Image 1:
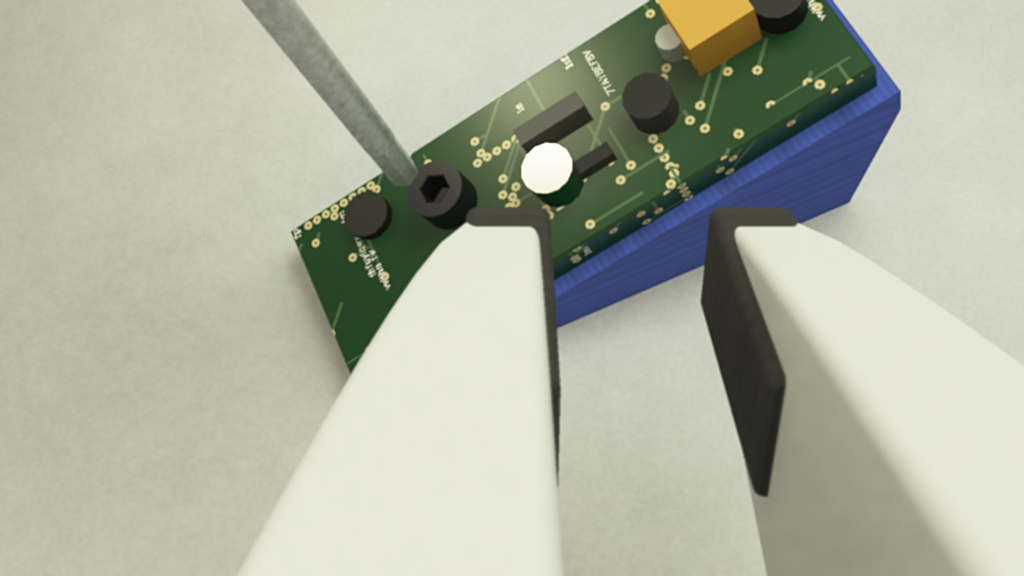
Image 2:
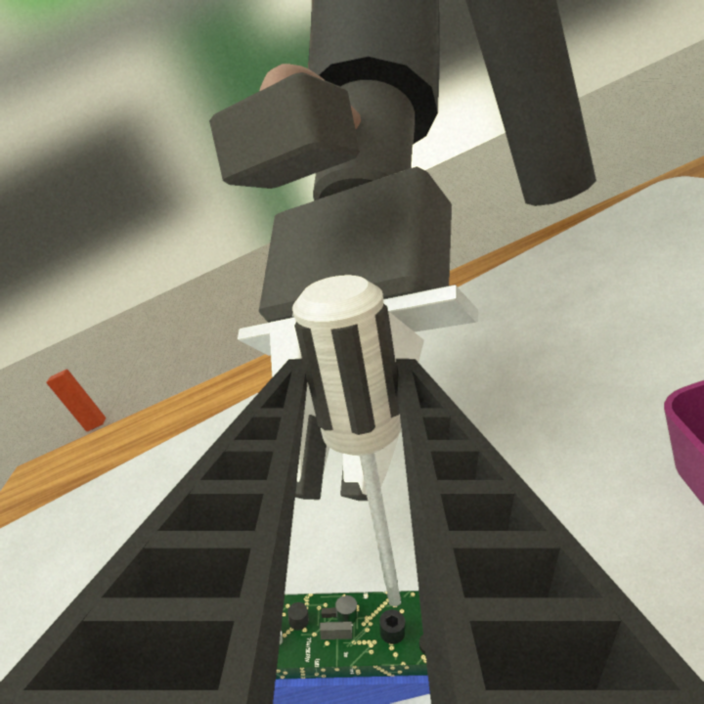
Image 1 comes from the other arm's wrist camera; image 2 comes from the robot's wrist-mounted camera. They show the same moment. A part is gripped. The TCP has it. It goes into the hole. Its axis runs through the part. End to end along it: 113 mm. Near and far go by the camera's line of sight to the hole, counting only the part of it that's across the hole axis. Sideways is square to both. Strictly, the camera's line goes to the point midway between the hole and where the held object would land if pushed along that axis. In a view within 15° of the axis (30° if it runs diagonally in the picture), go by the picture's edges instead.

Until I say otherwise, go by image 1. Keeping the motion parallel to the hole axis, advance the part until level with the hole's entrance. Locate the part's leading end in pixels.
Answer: [430, 195]

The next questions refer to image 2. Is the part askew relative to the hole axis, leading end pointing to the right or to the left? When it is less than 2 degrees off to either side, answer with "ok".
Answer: right

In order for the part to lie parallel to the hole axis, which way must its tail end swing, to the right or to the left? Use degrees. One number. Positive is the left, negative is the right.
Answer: -7

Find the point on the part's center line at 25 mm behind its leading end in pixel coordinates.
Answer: [385, 549]

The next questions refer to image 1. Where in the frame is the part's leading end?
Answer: [404, 174]

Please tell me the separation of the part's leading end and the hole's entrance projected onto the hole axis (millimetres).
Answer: 8.8 mm

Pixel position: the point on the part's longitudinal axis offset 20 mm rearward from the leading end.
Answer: [349, 103]

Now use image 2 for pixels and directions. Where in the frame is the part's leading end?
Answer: [395, 601]

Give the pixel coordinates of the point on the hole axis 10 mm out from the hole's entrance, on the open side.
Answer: [392, 601]

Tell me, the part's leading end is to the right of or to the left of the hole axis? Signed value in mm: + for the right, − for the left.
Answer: 0.9

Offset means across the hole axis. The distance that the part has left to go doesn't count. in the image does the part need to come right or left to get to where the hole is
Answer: left

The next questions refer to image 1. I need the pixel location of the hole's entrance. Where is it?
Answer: [434, 188]

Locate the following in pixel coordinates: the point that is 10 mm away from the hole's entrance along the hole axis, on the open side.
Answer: [404, 163]

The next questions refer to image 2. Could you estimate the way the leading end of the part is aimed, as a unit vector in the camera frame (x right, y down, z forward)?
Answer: [0.16, 0.86, 0.48]

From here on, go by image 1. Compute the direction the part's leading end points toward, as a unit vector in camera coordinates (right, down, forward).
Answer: [0.23, 0.32, 0.92]

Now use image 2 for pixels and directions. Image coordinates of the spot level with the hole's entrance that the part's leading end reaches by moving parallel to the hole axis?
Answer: [395, 618]

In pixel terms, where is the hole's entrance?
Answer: [392, 620]

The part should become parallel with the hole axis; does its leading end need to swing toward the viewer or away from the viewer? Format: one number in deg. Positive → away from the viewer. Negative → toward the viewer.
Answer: -1

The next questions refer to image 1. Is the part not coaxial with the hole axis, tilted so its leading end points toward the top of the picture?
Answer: no

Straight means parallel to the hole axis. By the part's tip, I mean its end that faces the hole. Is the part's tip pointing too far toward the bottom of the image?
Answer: Yes
